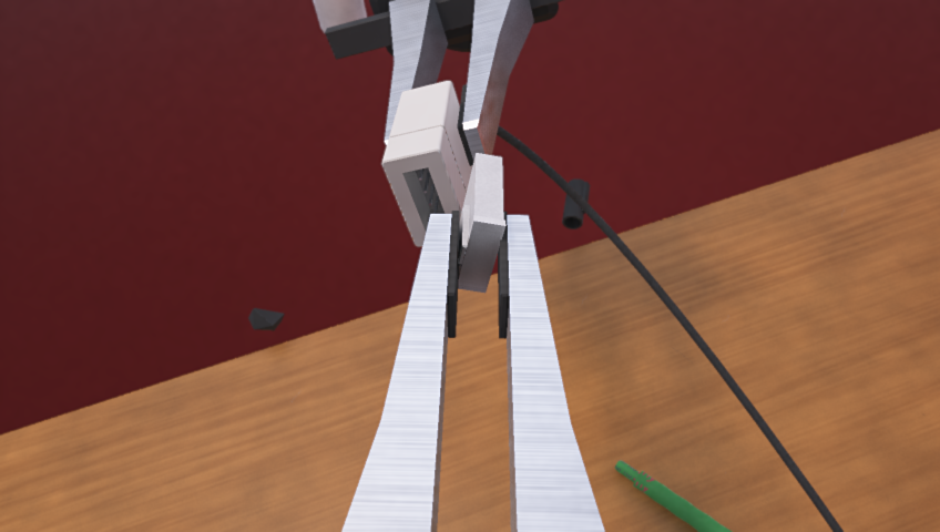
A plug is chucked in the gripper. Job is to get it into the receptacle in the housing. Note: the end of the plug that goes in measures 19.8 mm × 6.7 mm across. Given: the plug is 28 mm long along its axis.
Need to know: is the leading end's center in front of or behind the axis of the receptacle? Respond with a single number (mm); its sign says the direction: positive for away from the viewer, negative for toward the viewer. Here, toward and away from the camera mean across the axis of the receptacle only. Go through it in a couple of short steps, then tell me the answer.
Leading end at (481, 185), receptacle at (427, 201)
Gap along the axis ≈ 2.7 mm
Pushed straight in, it lands at (481, 180)
Its miss has a component of 28.2 px toward the viewer
Scale that way ≈ 3.14 px/mm
Offset = 28.2 / 3.14 = 9.0 mm
Answer: -9.0
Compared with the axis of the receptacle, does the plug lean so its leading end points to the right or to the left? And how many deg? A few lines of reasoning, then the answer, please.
Leading end at (481, 185)
20 mm back along its center line: (480, 235)
If it were straight, that would be at (477, 231)
The difference has a component of 3.2 px to the right
At about 4.19 px/mm, that's 3.2 / 4.19 = 0.8 mm
Its tail end leans asin(0.8 / 20) = 2° that way, so its leading end points to the left
Answer: left, 2 degrees
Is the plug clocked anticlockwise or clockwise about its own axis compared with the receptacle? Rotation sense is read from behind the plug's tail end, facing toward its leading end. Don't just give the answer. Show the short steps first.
Across its leading end, its midline runs from (468, 183) to (493, 188)
Matched to the receptacle, that would run from (468, 188) to (493, 183)
So it's rolled about 27° clockwise
Answer: clockwise
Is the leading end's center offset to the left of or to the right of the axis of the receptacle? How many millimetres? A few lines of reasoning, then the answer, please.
Leading end at (481, 185), receptacle at (427, 201)
Gap along the axis ≈ 2.7 mm
Pushed straight in, it lands at (481, 180)
Its miss has a component of 51.3 px to the right
Scale that way ≈ 3.76 px/mm
Offset = 51.3 / 3.76 = 13.6 mm
Answer: right, 13.6 mm
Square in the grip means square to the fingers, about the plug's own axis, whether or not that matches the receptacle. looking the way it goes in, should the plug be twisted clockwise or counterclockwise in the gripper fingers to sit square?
counterclockwise
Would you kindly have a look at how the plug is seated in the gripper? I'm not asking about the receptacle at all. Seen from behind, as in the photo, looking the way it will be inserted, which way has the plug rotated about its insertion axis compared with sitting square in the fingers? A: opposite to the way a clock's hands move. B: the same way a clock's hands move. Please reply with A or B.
B
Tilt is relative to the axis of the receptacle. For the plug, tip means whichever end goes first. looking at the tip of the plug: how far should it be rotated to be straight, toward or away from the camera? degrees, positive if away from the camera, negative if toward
+3°
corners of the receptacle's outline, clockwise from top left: (402, 173), (428, 167), (450, 228), (426, 233)
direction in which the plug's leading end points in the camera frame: [0.02, -0.68, 0.74]
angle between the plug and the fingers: 0 degrees
